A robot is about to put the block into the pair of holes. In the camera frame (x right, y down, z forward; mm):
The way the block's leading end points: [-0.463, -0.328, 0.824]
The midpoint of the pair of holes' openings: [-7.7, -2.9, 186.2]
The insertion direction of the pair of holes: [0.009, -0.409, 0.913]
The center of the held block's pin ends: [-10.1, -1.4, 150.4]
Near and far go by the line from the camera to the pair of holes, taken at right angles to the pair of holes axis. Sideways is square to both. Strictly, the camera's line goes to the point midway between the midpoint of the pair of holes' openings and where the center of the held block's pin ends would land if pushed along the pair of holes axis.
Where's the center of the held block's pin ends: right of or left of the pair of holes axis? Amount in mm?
4.1 mm left
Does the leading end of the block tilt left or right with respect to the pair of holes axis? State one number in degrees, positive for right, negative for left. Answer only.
-27
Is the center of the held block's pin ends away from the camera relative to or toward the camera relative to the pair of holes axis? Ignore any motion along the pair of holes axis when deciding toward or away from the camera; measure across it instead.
toward
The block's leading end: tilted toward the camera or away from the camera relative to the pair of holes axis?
away
